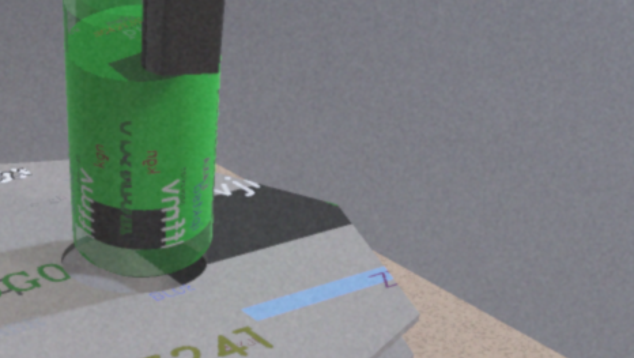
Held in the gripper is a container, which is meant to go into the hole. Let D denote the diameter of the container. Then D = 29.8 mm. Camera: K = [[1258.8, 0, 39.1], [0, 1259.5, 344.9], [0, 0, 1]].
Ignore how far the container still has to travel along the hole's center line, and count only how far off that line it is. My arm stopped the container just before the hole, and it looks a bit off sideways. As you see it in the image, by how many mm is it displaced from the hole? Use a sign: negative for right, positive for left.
-2 mm
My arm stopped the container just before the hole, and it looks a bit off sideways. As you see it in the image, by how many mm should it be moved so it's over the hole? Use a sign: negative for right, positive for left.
+2 mm
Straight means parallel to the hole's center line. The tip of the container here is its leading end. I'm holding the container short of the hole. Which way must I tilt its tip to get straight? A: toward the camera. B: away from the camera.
A
